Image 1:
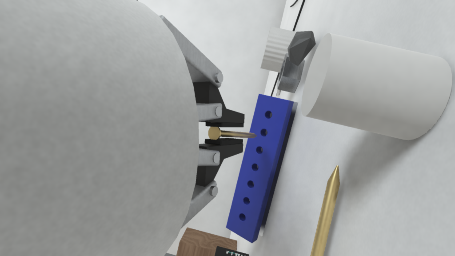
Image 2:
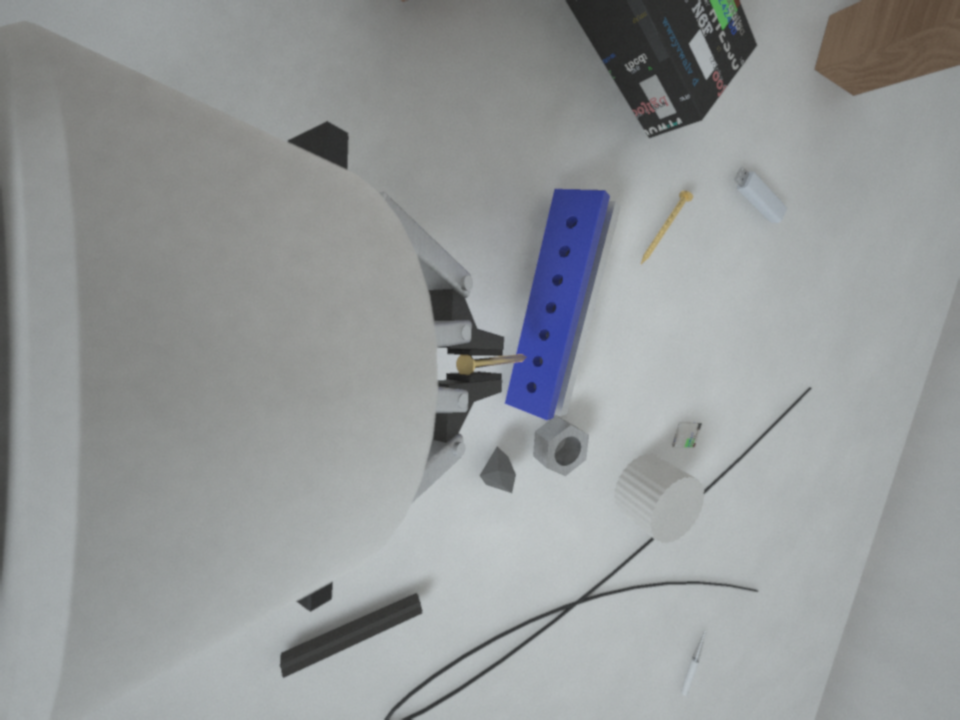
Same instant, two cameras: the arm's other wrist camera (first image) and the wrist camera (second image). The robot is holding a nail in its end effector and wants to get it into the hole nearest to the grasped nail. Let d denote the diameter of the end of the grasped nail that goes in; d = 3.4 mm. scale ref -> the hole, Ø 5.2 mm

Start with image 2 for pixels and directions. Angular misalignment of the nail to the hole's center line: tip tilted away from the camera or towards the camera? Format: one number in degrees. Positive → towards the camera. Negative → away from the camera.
0.0
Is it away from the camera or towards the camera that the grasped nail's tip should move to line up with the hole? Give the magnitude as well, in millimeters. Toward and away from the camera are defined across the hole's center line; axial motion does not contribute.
0 mm
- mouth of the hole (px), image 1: (263, 132)
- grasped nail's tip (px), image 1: (256, 135)
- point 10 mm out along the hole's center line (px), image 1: (256, 132)
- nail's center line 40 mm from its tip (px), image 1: (219, 133)
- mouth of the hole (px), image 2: (537, 361)
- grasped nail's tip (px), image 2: (526, 357)
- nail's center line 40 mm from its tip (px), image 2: (473, 363)
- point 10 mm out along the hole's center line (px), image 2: (527, 361)
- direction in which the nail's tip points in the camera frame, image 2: [0.57, -0.06, 0.82]
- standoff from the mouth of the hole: 10 mm
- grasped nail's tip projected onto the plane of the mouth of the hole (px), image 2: (537, 356)
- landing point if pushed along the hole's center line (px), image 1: (264, 135)
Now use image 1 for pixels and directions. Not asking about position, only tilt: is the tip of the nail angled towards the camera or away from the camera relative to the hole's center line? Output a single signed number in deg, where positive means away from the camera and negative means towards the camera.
0.0
